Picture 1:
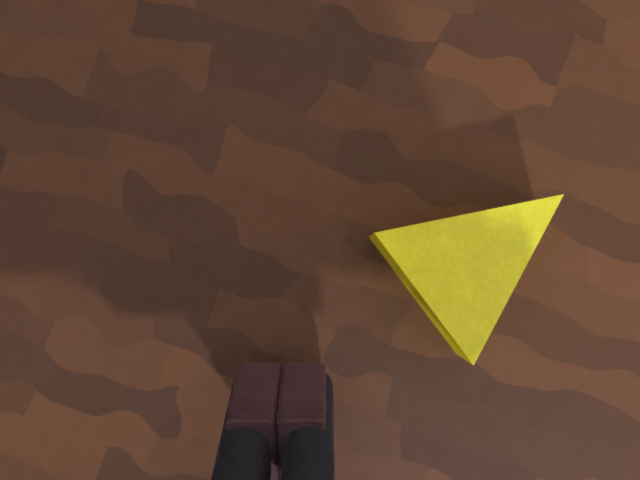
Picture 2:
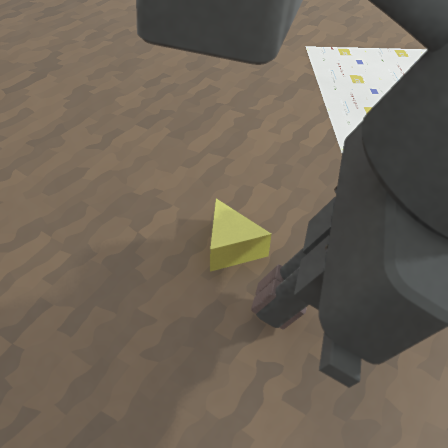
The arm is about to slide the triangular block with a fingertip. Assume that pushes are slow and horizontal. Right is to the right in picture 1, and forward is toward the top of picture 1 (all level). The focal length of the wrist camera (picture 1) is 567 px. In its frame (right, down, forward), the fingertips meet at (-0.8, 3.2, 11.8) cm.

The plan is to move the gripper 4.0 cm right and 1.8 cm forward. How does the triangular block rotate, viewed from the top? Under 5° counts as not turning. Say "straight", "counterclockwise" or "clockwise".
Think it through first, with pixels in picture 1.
The push goes from (283, 396) to (474, 307).
In picture 1, it goes mostly right.
The center of mass is at (461, 263).
The push's line passes below the center of mass.
Pushing right, below the center of mass, turns it counterclockwise.
Answer: counterclockwise

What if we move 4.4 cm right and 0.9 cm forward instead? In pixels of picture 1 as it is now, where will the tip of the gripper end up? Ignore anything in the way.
(498, 351)

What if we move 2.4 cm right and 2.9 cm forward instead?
(399, 255)
